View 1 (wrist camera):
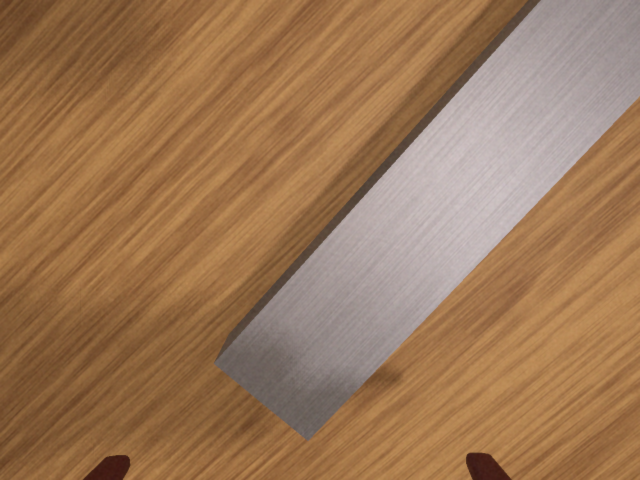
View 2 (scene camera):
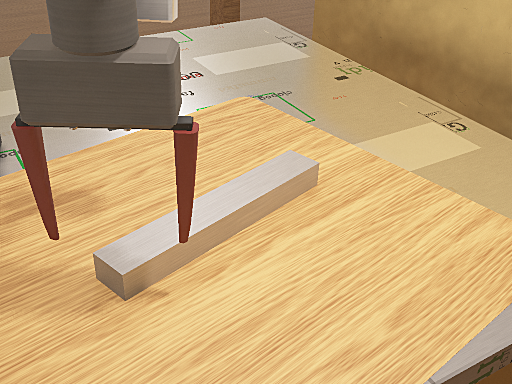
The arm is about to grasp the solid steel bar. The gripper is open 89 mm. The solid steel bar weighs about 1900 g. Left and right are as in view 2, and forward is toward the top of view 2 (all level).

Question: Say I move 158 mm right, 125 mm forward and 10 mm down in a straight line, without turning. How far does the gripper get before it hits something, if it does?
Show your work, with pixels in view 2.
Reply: Path of the gripper's tip: (119, 240) to (315, 171)
Height above the table: 52 mm to 42 mm
Nothing is in the way.
Answer: All the way
